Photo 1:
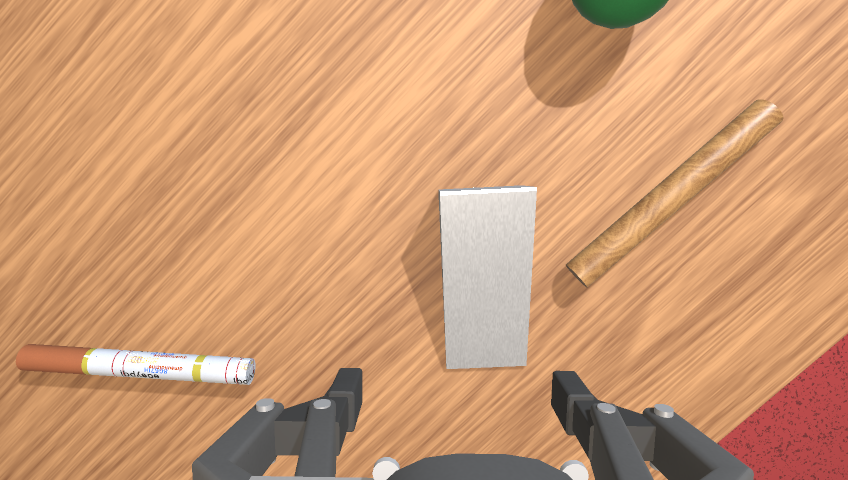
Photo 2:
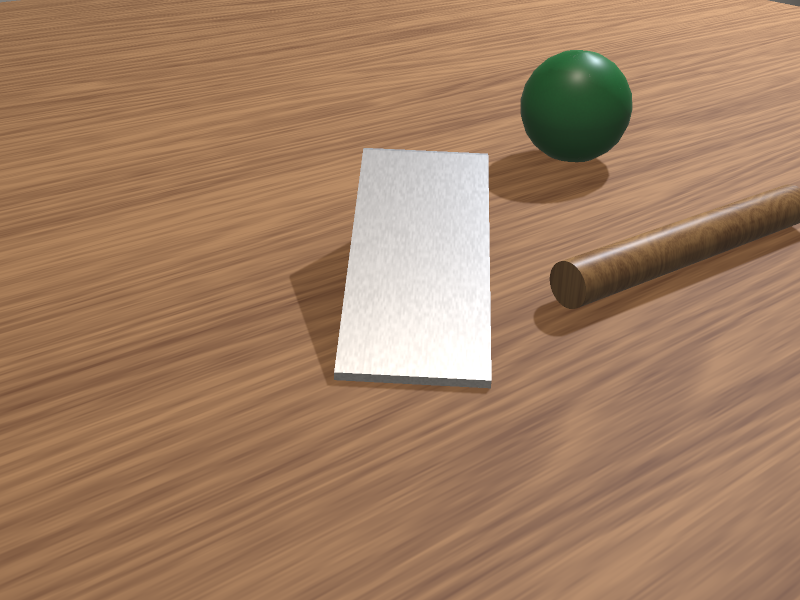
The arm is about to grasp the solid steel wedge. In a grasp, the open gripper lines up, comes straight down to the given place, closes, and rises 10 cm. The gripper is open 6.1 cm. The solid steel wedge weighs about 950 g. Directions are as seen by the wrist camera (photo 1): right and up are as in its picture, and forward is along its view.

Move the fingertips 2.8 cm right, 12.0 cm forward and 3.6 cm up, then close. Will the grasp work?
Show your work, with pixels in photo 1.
Open fingertips: (437, 259) and (542, 260)
Their height above the table: 1.6 cm
Way in: clear.
The fingers overlap it by 1.2 cm from their tips.
Width at the pads: 5.0 cm
Once gripped, the pads press on it head-on.
Weight: about 950 g
Center of mass: (484, 257), 0.2 cm horizontally from the middle of where it's gripped
The pads can hold that.
Answer: Yes

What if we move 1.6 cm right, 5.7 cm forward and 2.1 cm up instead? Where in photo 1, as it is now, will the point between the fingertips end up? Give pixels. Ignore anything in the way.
(483, 300)

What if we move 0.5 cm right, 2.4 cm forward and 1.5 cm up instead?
(466, 327)

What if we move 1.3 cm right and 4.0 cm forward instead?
(481, 356)

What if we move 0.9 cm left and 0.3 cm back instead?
(428, 388)
